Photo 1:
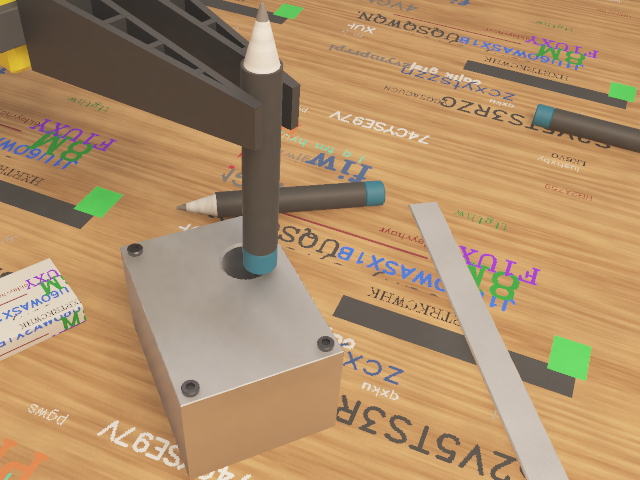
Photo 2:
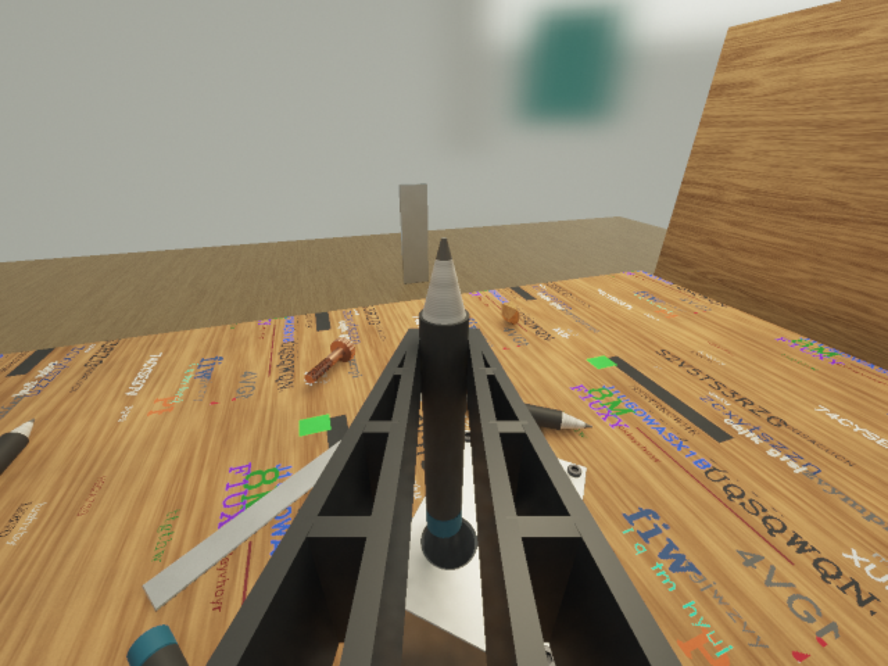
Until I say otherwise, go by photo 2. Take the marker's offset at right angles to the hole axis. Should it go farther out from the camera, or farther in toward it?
Farther in toward the camera, 6.7 mm.
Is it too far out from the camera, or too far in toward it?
Too far out from the camera, 6.7 mm.
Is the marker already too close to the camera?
No
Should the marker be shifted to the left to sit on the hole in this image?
No
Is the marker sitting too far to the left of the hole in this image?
Yes
